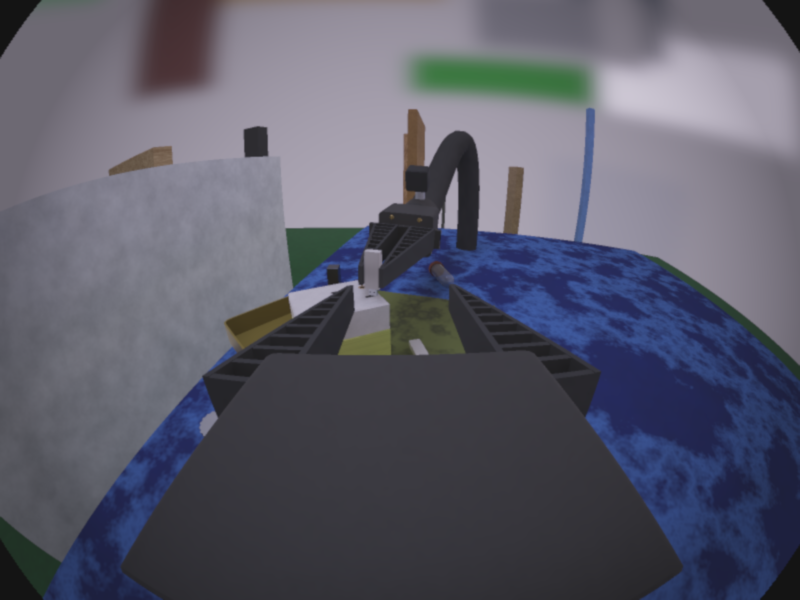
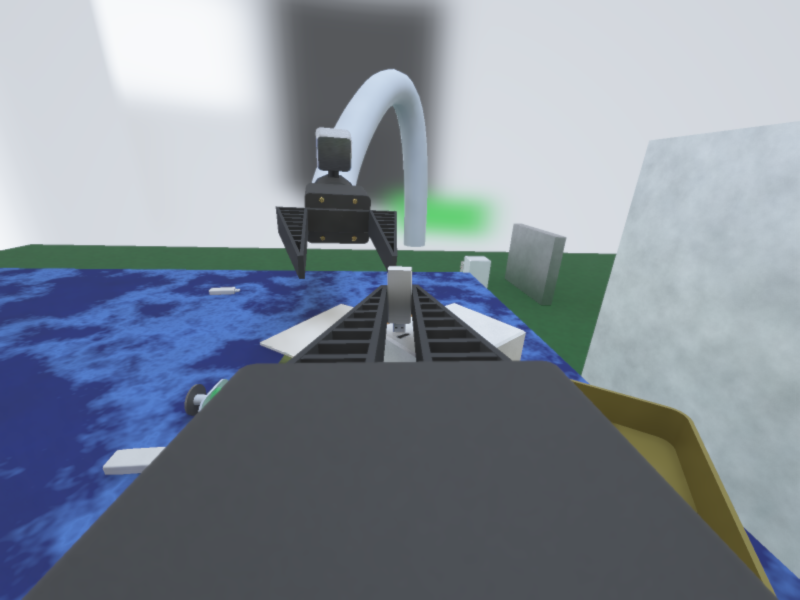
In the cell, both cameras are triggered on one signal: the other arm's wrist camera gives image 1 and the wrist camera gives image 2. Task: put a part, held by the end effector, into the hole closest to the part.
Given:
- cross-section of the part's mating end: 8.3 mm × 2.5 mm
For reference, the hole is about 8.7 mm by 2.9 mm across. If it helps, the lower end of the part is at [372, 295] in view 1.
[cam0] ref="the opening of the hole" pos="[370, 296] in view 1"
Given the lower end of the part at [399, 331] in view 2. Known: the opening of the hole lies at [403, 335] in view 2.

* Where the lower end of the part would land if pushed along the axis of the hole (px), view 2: [399, 334]
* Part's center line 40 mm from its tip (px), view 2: [399, 268]

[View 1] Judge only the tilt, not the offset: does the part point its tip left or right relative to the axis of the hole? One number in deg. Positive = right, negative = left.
-2.0

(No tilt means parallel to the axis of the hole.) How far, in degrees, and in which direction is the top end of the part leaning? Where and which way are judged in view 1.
2.0° to the right
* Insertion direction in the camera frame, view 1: [-0.01, 0.90, 0.44]
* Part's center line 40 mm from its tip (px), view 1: [373, 251]
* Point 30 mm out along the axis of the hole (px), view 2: [405, 289]

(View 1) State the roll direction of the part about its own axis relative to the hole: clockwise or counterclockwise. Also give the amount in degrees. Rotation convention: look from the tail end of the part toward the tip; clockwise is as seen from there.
Unclear from this view: probably between 61.0 deg clockwise and 31.0 deg clockwise. I'd look again from closer, or from another side.
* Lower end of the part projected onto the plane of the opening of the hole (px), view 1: [372, 297]

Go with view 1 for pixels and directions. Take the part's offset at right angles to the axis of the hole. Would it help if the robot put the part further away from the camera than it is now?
Yes

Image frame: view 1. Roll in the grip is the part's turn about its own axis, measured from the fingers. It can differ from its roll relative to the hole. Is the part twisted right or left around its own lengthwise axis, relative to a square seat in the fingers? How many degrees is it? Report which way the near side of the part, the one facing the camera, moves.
Hard to tell from this view: somewhere between 14.0 deg left and 17.0 deg right. I'd look again from closer, or from another side.
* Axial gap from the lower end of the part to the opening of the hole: 2 mm
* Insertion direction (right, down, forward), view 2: [-0.04, 0.93, 0.36]
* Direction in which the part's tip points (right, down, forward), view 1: [-0.04, 0.91, 0.42]
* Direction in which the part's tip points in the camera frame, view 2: [-0.01, 0.92, 0.38]
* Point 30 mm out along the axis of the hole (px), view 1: [369, 264]

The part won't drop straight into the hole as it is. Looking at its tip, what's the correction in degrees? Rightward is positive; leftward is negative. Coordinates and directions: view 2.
-1.6°

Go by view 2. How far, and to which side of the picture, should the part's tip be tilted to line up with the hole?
1.6° to the left
